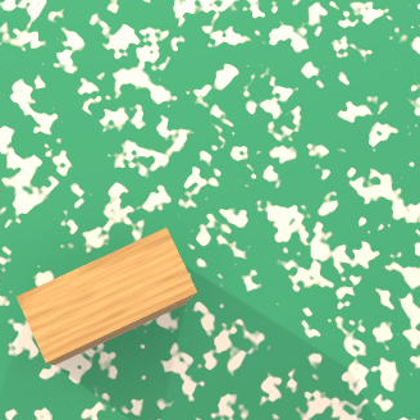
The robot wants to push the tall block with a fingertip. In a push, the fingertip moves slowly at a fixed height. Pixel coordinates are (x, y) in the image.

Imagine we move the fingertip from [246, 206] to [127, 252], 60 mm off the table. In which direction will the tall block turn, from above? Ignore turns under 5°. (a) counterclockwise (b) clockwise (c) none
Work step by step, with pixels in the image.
In the image, it goes mostly left.
The center of mass is at [107, 300]. Projected to the push's height, it's at [106, 295].
The push's line passes above the center of mass.
Pushing left, above the center of mass, turns it counterclockwise.
Answer: a
